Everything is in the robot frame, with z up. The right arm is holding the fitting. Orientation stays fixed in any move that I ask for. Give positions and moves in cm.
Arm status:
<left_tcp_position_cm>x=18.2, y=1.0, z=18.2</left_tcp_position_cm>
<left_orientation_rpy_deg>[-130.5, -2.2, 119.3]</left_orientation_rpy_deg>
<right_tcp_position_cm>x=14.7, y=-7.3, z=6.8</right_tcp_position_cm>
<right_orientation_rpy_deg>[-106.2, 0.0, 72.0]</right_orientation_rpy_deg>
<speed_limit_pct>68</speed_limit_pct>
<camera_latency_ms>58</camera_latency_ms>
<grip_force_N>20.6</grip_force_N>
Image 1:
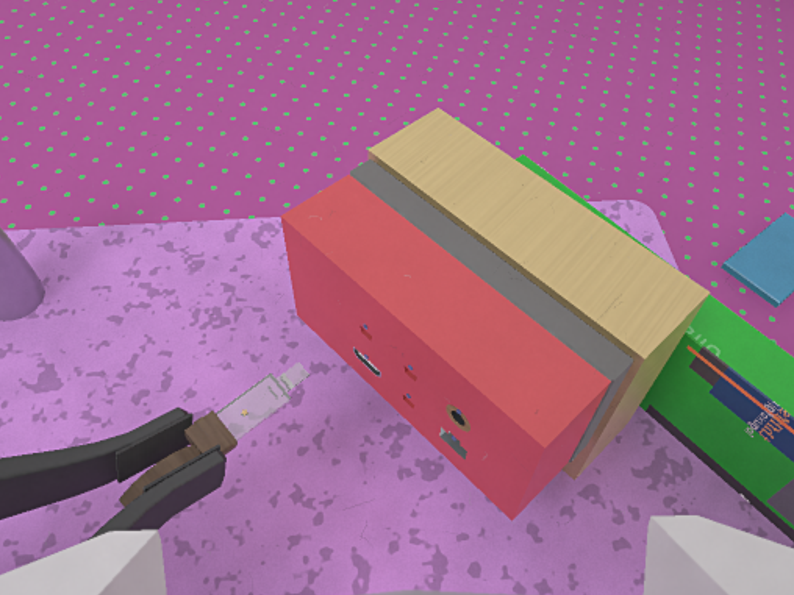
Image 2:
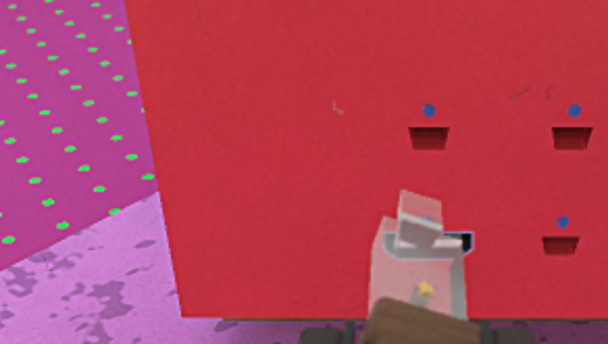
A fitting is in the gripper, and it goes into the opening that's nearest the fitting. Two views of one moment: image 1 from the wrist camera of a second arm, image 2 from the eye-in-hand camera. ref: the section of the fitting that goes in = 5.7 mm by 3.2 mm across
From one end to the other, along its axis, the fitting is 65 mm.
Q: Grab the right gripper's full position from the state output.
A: x=14.7, y=-7.3, z=6.8
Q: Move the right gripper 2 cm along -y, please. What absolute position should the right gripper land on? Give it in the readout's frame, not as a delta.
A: x=14.7, y=-9.3, z=6.8
